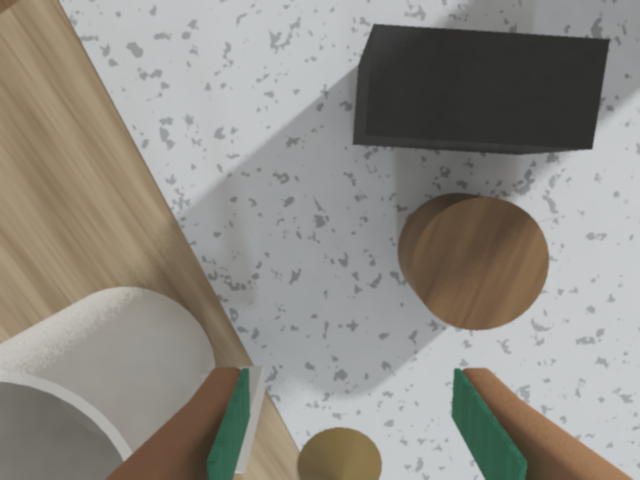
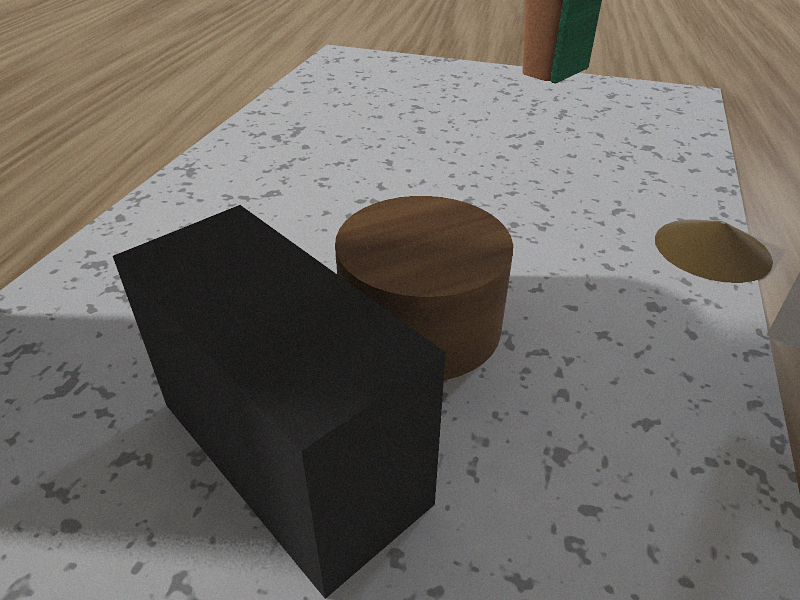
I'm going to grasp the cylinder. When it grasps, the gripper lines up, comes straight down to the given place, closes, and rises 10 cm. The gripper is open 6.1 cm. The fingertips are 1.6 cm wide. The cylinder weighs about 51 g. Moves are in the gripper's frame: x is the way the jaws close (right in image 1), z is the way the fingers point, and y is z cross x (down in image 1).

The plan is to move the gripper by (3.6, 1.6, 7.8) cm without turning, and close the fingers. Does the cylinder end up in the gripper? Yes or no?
No

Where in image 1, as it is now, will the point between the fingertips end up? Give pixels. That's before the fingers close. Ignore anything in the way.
(412, 340)

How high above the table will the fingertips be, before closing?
0.7 cm
